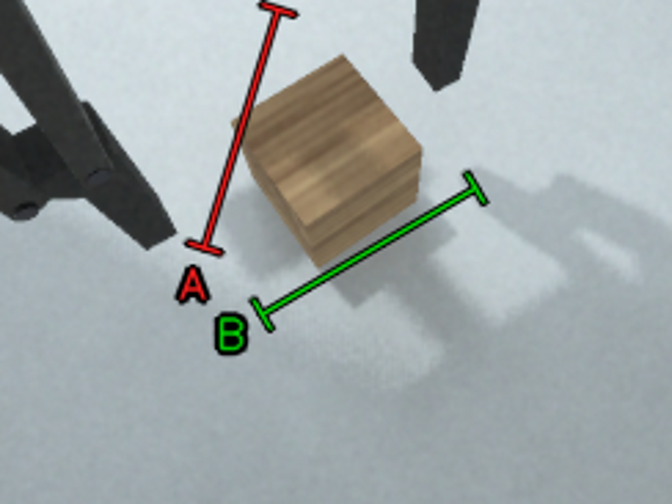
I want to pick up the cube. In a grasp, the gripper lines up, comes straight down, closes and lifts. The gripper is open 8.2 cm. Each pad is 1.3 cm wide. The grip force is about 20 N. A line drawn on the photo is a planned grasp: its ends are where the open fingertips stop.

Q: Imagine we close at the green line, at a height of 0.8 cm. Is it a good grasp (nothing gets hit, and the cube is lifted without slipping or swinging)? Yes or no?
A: No
